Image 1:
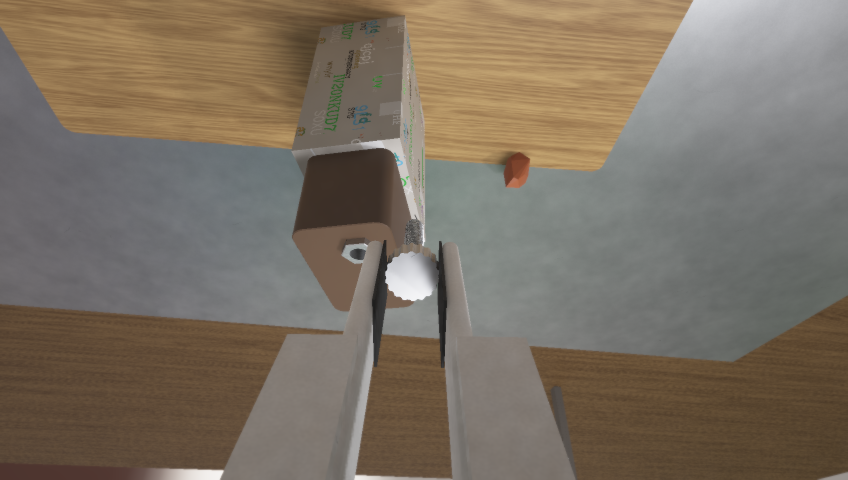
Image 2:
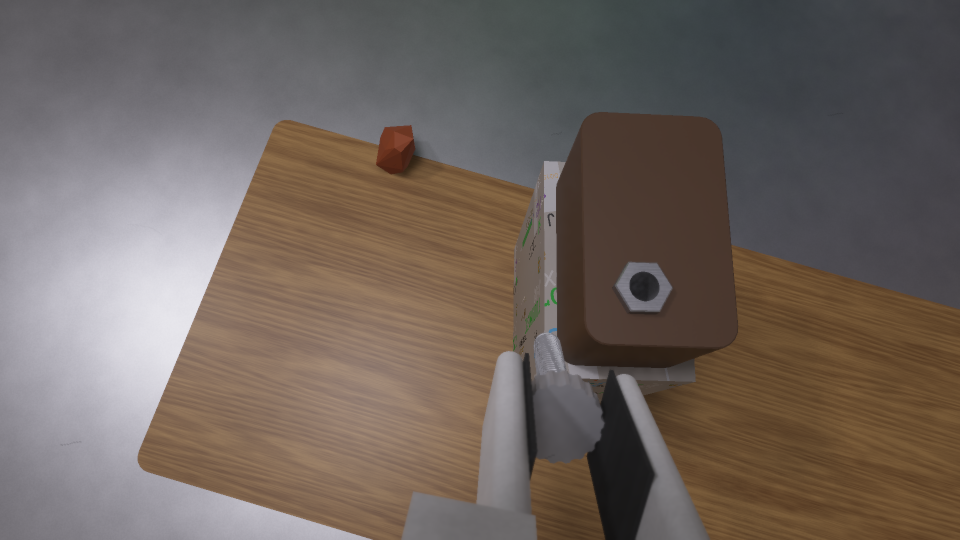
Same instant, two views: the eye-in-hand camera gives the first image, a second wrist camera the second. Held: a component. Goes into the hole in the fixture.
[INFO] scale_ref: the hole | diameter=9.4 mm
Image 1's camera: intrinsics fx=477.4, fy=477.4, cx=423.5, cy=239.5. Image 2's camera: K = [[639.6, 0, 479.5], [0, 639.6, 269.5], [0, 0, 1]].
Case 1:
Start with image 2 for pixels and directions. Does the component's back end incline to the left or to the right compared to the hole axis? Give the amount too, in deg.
5 deg left
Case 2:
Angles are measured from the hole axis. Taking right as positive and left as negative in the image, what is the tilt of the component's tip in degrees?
5°
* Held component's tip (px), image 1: (414, 226)
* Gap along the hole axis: 2.0 mm
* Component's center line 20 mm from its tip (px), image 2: (551, 372)
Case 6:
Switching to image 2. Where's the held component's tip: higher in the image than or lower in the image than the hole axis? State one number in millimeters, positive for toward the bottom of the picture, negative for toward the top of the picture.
18.4
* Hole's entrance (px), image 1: (359, 254)
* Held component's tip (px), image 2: (546, 344)
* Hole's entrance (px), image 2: (644, 286)
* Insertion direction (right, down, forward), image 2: [-0.05, 0.27, 0.96]
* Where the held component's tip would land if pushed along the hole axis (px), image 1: (414, 223)
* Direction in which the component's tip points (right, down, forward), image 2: [0.04, -0.25, 0.97]
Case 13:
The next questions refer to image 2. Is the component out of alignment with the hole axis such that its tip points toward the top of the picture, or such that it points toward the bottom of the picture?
Up
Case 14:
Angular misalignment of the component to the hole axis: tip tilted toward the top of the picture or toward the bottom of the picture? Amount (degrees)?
30 deg up
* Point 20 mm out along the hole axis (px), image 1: (355, 290)
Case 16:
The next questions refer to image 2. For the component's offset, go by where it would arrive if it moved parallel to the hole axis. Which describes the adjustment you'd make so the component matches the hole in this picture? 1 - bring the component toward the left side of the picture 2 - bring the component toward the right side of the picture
2
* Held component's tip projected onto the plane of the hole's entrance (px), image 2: (545, 345)
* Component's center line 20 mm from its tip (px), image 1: (413, 244)
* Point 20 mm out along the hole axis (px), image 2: (666, 268)
